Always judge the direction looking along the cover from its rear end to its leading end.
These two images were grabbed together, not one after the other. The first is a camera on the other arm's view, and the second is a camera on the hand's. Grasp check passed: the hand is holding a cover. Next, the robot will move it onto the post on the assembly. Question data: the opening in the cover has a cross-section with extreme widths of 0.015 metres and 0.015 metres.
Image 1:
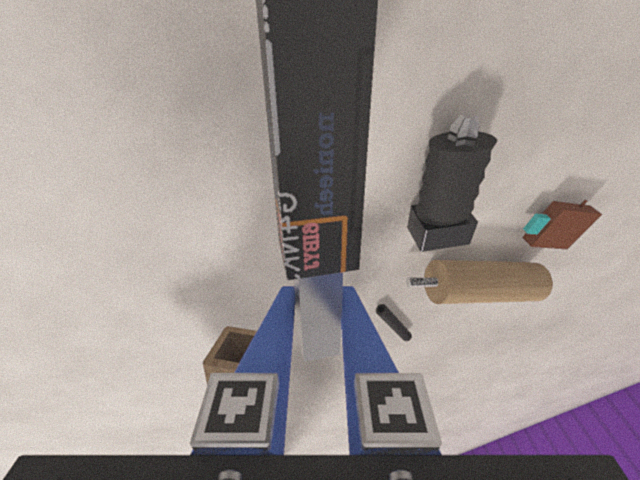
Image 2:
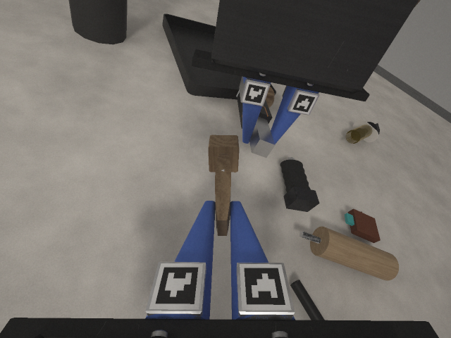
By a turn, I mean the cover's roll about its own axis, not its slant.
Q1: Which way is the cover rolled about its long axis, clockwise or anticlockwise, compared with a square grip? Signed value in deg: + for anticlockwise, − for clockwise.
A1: 0
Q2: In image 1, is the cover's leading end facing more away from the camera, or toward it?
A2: toward
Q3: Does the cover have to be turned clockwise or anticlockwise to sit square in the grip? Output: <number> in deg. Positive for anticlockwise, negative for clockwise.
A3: 0
